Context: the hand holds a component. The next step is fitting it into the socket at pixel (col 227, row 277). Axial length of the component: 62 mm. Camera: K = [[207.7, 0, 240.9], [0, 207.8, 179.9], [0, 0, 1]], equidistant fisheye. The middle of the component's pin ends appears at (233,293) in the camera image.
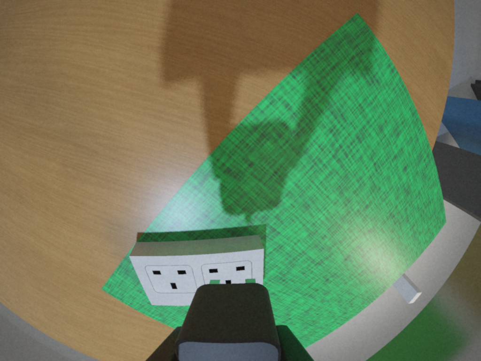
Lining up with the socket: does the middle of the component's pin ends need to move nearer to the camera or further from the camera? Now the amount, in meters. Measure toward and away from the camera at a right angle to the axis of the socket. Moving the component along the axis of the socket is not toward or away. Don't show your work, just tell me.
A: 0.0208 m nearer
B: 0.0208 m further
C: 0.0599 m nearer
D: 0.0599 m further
B
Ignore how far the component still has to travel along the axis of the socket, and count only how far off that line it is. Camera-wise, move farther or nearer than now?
Farther
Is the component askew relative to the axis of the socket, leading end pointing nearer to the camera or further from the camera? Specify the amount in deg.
19° further
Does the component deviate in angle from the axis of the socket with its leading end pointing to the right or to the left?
right
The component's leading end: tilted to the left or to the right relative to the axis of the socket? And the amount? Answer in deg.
6° right
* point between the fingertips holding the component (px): (231,330)
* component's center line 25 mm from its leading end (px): (232,317)
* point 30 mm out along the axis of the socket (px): (230,305)
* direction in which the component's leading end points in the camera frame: [0.01, -0.03, 1.00]
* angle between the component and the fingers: 0°
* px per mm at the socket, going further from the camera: 0.8
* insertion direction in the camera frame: [-0.11, -0.34, 0.94]
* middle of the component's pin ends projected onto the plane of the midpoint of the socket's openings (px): (230,259)
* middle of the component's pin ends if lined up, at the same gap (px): (231,311)
